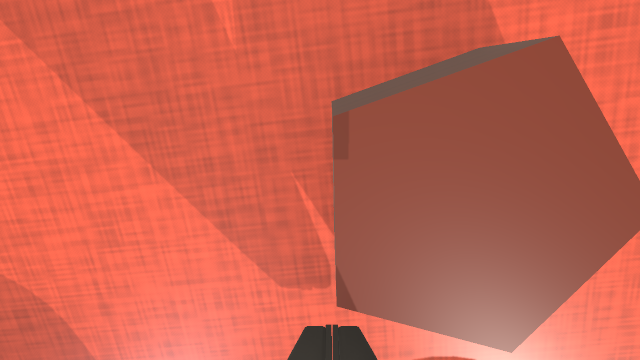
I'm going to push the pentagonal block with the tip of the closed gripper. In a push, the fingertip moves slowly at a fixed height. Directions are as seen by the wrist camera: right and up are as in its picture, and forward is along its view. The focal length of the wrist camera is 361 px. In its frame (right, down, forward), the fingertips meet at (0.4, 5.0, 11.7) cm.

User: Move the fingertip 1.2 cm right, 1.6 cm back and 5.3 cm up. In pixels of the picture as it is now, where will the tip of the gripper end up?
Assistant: (376, 172)

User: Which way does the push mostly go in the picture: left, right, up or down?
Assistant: up

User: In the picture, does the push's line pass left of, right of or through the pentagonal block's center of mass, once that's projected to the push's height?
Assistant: Left of it

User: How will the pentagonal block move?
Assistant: It slides, and turns clockwise by about 20° (seen from above).
